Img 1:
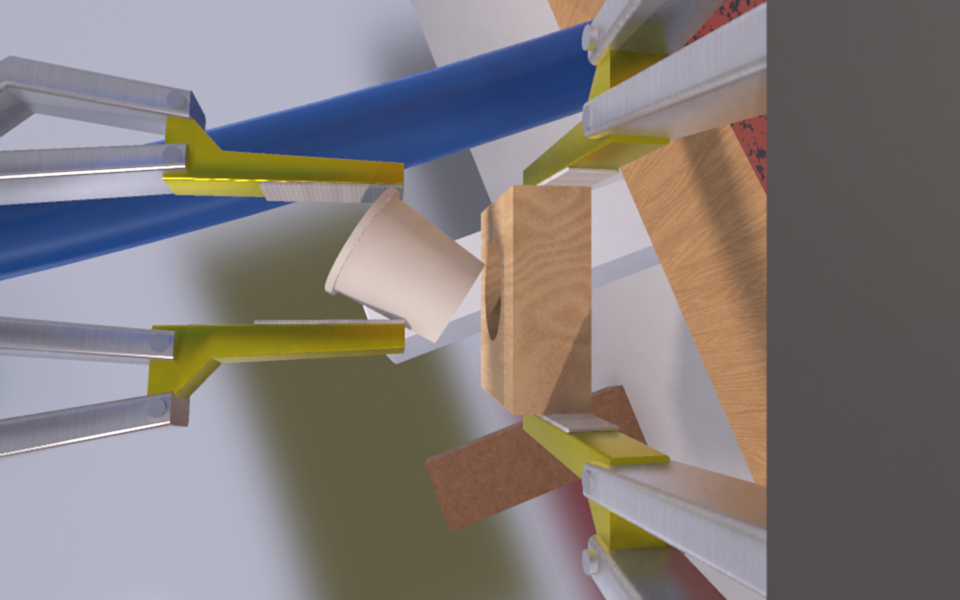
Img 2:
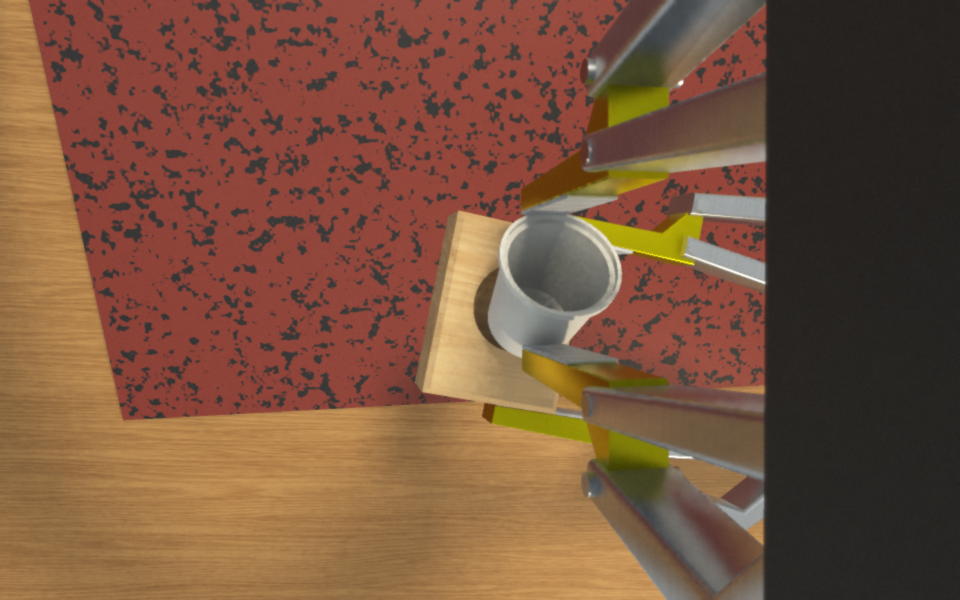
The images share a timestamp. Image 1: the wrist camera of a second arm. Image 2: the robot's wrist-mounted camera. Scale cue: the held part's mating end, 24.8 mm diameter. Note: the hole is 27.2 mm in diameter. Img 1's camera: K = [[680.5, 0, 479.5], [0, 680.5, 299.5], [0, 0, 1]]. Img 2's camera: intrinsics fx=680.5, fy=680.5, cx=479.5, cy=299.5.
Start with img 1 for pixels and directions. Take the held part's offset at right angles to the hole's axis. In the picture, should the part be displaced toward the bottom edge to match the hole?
No
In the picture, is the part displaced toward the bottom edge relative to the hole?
Yes
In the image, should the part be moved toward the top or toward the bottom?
Top
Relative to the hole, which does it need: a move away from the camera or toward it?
away
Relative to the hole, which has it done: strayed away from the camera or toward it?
toward
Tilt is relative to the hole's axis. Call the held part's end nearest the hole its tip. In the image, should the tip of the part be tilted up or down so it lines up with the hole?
up
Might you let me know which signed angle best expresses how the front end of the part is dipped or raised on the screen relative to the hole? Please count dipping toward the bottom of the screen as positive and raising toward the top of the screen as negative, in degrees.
+33°
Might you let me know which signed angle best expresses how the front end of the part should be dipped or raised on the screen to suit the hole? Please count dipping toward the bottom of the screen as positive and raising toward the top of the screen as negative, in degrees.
-33°
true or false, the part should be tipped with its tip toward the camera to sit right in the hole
false
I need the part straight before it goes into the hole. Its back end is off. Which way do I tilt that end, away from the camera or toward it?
Toward the camera.
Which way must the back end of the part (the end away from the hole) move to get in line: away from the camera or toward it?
Toward it
